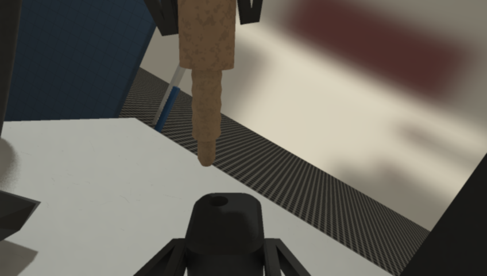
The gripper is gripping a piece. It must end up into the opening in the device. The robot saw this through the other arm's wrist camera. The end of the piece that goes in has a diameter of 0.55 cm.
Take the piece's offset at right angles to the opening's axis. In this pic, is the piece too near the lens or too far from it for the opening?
Too far
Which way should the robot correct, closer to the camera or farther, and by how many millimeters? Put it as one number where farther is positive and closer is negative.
-2.8 mm
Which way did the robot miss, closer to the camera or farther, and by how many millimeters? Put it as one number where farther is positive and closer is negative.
+2.8 mm
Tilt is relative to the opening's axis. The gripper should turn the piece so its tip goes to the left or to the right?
So the tip goes to the right.
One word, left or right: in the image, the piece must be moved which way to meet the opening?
right
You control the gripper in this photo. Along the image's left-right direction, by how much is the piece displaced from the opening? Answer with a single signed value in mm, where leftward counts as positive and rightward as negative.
+3.3 mm
